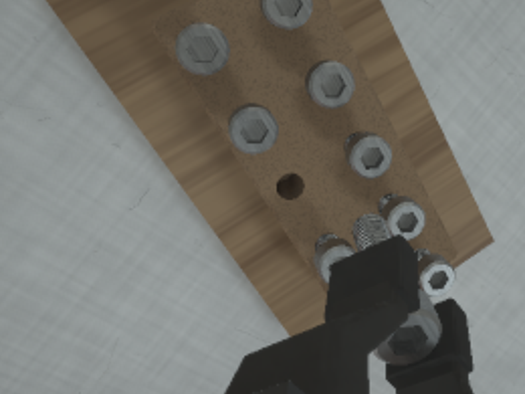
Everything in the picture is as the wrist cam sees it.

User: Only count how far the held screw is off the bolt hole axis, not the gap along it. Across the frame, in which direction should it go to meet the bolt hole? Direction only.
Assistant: left
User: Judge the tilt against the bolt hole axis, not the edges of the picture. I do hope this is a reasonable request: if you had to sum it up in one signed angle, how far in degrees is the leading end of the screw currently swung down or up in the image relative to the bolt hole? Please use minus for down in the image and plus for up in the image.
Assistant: +10°
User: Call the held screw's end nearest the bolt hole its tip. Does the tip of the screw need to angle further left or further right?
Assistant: Further left
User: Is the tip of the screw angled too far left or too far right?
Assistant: Too far right
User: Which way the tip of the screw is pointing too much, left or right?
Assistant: It points too much to the right.
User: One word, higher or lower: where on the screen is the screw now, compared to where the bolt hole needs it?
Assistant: higher
